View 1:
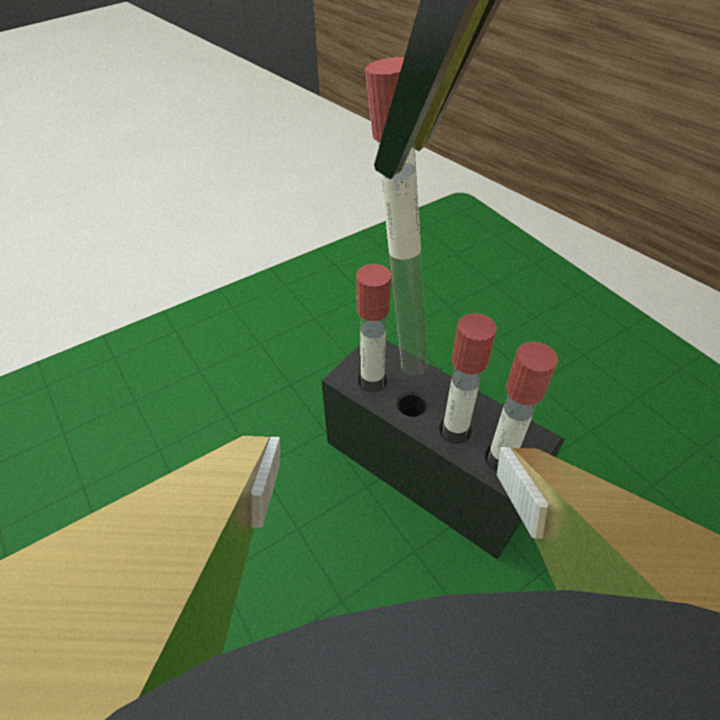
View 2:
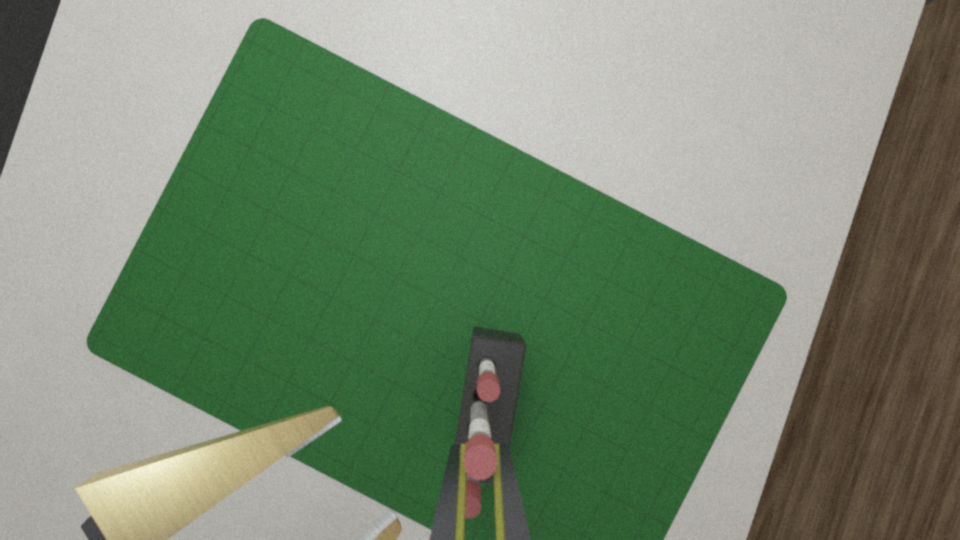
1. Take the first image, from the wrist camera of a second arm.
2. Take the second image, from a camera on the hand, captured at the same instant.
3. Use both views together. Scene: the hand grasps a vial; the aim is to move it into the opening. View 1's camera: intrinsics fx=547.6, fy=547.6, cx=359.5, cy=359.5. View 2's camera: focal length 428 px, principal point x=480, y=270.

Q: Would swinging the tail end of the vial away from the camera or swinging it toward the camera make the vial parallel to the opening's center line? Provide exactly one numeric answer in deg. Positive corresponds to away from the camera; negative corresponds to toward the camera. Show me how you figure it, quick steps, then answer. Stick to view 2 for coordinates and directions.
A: Leading end at x=478, y=409
50 mm back along its center line: x=479, y=430
If it were straight, that would be at x=478, y=447
The difference has a component of 16.2 px toward the camera
At about 2.37 px/mm, that's 16.2 / 2.37 = 6.8 mm
Its tail end leans asin(6.8 / 50) = 8° that way, so its leading end points away from the camera
=> +8
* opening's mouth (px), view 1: x=412, y=404
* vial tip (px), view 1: x=414, y=367
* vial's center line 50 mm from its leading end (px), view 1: x=404, y=238
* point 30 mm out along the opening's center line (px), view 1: x=417, y=349
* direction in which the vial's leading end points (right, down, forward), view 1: [0.13, 0.71, 0.69]
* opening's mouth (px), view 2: x=481, y=397
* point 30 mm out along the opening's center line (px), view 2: x=482, y=413
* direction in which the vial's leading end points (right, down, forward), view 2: [-0.01, 0.14, 0.99]
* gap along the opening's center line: 22.8 mm
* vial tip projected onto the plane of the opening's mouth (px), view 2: x=479, y=397
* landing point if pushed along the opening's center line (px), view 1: x=410, y=407
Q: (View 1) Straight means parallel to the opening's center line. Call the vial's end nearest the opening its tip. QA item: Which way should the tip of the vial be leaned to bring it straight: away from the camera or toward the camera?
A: The tip should be leaned 3° away from the camera.
